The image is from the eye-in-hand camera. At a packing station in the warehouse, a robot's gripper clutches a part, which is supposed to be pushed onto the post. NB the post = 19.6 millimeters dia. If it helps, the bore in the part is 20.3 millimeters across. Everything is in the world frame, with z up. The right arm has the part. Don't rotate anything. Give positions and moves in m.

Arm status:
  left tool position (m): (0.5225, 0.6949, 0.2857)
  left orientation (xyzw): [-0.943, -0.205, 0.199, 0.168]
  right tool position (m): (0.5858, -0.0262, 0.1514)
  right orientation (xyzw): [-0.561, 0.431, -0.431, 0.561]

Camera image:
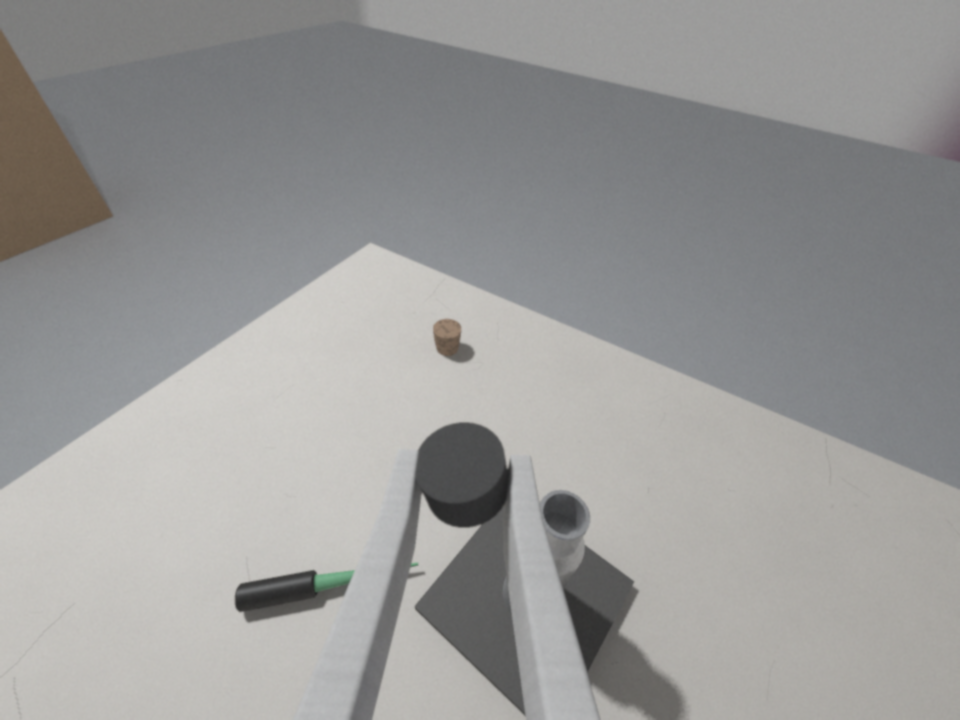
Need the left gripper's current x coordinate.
0.5225
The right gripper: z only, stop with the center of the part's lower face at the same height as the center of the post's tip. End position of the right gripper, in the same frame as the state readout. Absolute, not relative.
(0.5858, -0.0262, 0.1090)
